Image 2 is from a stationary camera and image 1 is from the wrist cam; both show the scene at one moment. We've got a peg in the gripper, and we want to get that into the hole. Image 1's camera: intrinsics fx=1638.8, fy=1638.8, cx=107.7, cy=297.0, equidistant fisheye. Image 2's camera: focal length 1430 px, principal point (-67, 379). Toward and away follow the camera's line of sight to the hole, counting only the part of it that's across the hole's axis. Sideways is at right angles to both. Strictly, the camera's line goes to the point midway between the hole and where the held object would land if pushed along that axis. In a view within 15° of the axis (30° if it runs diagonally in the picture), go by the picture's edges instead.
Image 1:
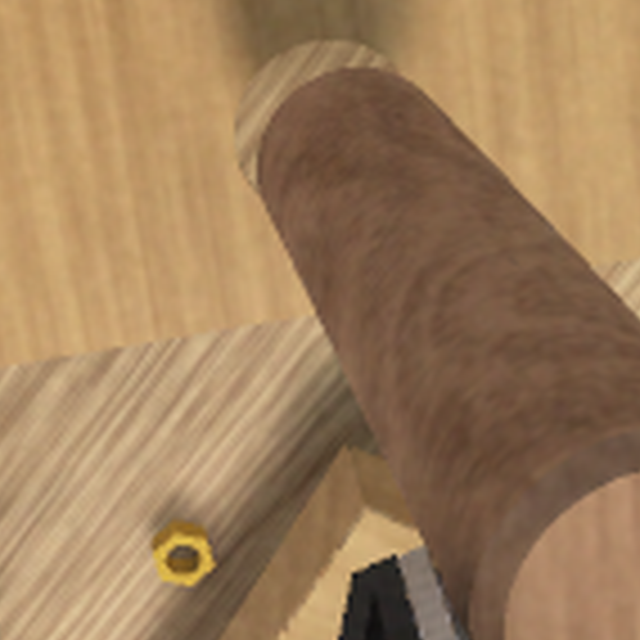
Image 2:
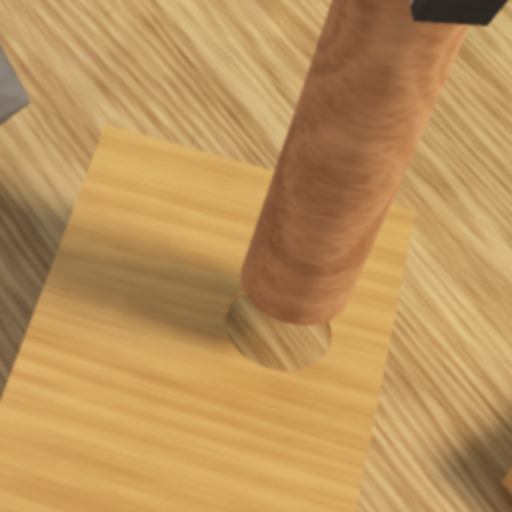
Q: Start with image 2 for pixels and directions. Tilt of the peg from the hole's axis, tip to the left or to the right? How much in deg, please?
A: right, 1 degree

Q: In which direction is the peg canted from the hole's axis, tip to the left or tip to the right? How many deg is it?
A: right, 1 degree

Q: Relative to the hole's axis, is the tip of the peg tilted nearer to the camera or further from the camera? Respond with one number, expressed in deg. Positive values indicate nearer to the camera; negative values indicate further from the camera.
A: +2

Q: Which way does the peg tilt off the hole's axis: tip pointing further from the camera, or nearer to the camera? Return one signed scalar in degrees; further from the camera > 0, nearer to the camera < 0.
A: -2

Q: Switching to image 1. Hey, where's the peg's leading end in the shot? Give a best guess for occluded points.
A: (352, 160)

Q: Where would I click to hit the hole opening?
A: (327, 132)

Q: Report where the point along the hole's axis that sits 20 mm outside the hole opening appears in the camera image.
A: (351, 178)

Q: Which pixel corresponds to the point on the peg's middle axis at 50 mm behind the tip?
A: (452, 304)

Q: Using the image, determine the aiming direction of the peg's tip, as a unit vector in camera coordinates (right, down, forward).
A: [-0.06, -0.36, 0.93]

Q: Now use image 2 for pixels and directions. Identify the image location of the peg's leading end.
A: (292, 288)

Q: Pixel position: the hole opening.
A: (278, 327)

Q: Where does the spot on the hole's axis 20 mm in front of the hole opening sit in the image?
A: (299, 275)

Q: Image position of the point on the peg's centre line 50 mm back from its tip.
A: (354, 131)

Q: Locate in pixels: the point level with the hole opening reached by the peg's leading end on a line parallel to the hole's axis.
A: (278, 323)

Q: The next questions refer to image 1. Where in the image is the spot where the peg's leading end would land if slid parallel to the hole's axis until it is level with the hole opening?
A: (336, 129)
